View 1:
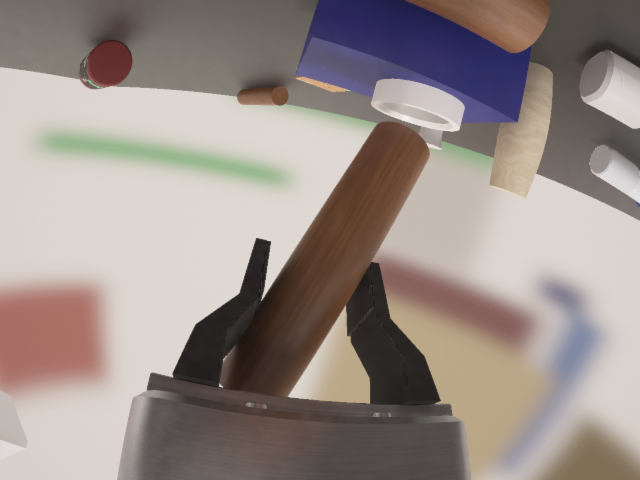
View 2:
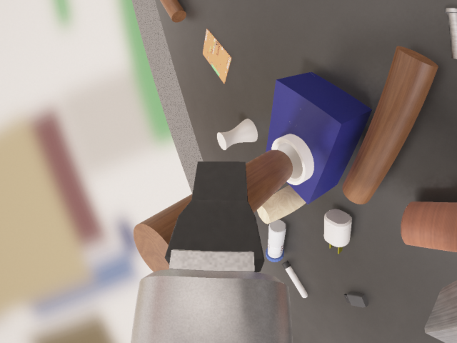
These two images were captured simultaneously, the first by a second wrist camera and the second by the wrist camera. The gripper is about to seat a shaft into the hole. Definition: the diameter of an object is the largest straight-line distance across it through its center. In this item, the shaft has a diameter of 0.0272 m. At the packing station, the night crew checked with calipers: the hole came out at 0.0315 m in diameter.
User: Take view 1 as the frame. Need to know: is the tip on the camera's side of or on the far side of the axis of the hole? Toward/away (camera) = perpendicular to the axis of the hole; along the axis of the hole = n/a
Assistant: Camera's side
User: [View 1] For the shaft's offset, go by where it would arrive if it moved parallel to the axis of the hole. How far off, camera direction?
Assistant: 3.2 mm too close to the camera.
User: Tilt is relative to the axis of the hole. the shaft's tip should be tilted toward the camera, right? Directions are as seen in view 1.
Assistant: yes
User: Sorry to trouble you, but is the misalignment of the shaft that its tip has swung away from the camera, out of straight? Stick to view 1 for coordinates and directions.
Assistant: Yes
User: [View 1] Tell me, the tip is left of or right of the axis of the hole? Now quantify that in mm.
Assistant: Left, 2.8 mm
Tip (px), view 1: [401, 144]
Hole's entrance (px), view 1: [415, 116]
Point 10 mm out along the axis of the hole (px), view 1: [409, 137]
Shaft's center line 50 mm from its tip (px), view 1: [343, 239]
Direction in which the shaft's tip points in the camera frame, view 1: [0.52, -0.83, 0.20]
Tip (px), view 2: [276, 166]
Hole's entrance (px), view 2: [287, 161]
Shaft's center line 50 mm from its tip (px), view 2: [243, 191]
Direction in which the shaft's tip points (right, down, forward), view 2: [0.55, -0.30, 0.78]
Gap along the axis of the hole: 14.4 mm
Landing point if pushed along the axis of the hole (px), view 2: [289, 160]
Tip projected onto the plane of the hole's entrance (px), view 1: [409, 113]
